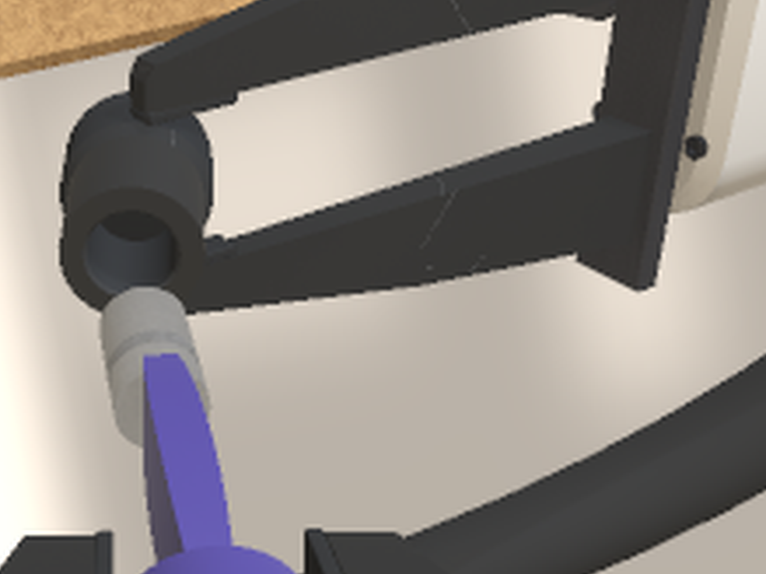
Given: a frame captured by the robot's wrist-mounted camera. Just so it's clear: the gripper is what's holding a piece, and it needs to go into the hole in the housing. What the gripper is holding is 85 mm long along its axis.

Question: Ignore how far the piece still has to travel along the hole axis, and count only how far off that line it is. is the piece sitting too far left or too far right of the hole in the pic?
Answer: too far right
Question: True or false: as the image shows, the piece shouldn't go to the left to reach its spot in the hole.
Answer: False
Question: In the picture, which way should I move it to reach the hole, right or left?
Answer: left
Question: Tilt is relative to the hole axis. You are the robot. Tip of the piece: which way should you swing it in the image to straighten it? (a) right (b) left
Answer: a
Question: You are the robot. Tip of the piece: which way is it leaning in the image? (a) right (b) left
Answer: b
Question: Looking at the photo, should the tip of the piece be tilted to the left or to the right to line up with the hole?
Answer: To the right.
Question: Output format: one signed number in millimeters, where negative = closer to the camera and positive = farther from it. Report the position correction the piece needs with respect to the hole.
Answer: 2
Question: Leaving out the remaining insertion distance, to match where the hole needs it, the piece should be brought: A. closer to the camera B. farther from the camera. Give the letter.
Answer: B
